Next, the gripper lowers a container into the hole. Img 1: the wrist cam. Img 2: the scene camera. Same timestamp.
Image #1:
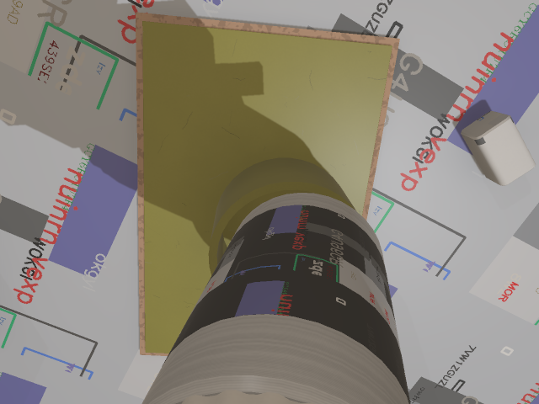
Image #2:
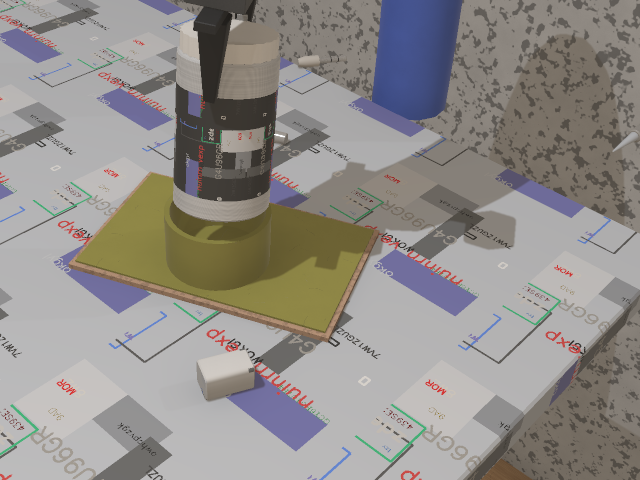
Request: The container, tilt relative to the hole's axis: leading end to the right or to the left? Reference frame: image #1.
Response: right
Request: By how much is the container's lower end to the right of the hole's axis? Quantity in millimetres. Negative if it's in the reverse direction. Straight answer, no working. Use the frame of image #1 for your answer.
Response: 6.4
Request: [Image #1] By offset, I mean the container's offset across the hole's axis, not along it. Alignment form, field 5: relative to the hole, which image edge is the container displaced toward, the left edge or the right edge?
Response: Right edge
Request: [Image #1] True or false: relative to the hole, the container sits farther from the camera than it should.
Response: False
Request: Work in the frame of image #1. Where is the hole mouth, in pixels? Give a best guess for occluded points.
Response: (289, 258)
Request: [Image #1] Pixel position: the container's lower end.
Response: (305, 262)
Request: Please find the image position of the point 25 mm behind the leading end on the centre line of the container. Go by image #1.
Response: (300, 293)
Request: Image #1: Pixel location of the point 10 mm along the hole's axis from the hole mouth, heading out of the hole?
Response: (291, 269)
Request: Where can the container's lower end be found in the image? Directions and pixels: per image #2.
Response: (221, 202)
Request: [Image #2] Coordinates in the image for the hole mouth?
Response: (217, 210)
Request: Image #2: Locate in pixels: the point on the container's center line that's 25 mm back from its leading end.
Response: (223, 168)
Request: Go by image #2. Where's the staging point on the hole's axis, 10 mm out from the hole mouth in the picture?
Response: (217, 198)
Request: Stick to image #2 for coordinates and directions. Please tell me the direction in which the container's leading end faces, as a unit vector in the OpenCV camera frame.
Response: [-0.10, 0.89, 0.45]
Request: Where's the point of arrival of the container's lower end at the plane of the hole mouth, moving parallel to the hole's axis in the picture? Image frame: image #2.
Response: (221, 215)
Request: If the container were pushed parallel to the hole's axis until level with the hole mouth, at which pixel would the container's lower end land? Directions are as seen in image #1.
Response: (302, 250)
